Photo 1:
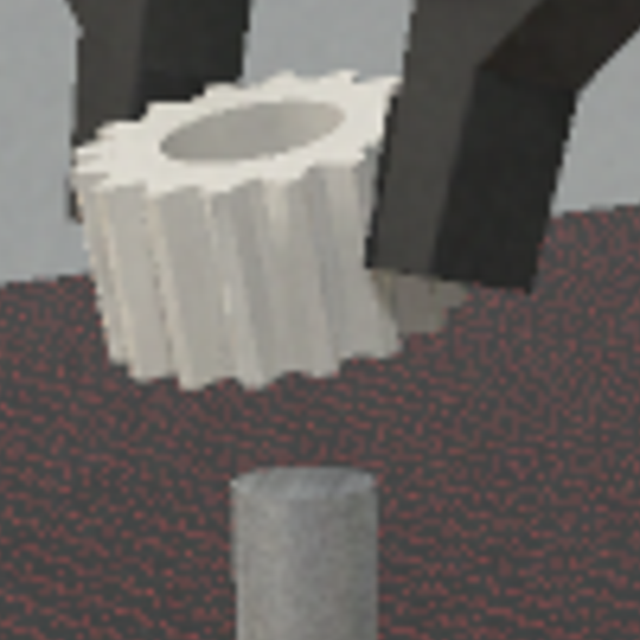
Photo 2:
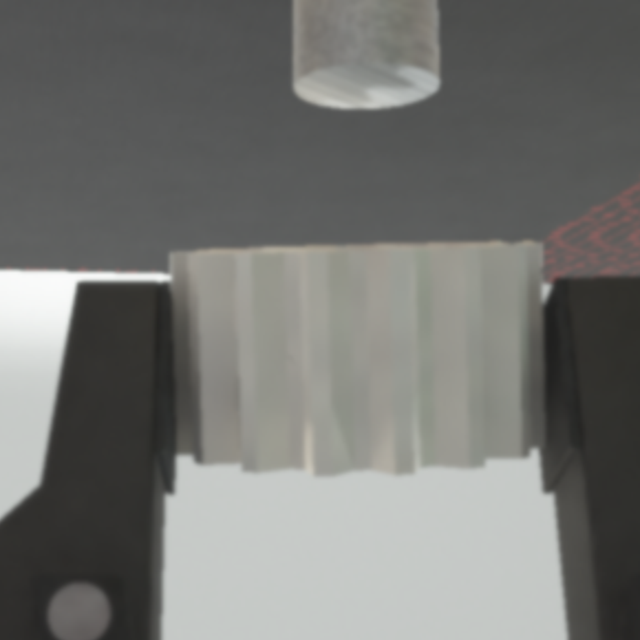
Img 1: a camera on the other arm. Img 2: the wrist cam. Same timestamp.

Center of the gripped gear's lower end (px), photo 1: [287, 318]
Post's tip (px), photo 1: [303, 481]
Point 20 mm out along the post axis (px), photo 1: [297, 262]
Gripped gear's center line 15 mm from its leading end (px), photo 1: [257, 159]
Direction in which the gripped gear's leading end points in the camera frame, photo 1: [0.15, 0.86, 0.48]
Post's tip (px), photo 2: [366, 86]
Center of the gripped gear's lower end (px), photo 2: [353, 247]
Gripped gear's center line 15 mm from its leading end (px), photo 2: [358, 416]
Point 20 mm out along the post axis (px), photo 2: [371, 305]
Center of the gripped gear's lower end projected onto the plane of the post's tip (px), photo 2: [350, 87]
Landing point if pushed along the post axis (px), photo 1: [291, 479]
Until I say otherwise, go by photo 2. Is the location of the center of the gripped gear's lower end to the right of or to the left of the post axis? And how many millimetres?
Left, 1.4 mm
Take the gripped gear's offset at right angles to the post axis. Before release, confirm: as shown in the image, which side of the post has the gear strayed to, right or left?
Left
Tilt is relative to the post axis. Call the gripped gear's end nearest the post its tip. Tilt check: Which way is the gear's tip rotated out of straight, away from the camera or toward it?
The tip is rotated 12.7° toward the camera.
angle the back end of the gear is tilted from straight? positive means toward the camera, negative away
-12.7°
